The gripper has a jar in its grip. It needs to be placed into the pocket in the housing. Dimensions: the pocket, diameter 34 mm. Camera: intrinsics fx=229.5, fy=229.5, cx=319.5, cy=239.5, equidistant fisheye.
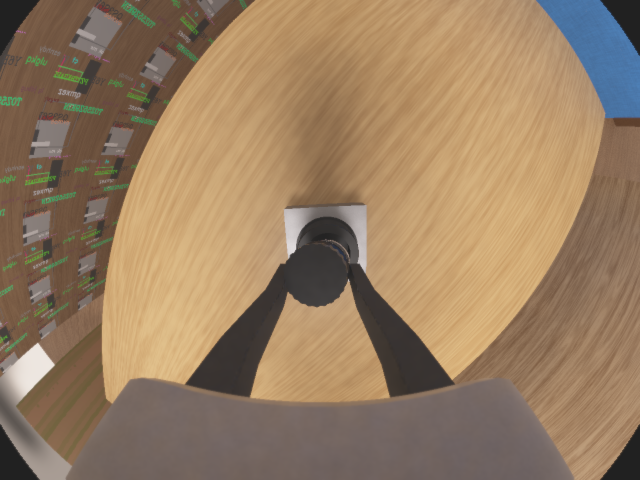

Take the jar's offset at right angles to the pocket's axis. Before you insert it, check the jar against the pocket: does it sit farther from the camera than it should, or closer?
Farther

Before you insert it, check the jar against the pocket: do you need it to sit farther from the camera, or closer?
Closer

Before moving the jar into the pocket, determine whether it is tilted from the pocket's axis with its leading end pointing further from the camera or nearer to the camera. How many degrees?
15 degrees further

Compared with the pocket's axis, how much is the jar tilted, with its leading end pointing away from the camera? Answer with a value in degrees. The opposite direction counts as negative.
15

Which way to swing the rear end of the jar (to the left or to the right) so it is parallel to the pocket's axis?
Right

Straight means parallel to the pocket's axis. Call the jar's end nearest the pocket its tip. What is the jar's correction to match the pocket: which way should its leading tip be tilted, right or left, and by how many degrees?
Left, 6 degrees

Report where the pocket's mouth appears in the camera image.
(327, 255)

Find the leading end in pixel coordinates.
(327, 262)

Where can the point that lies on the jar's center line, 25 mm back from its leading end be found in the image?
(323, 266)

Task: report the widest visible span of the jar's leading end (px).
39

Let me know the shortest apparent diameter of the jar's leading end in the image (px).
38

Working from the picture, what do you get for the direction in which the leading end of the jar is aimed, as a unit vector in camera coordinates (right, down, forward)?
[0.14, -0.02, 0.99]

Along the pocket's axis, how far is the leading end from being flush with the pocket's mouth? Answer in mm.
7.2 mm

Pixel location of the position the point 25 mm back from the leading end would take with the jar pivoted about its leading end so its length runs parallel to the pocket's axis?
(328, 276)

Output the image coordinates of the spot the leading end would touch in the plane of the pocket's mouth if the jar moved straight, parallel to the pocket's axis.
(327, 258)

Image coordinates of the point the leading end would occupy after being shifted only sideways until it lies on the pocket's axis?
(328, 258)
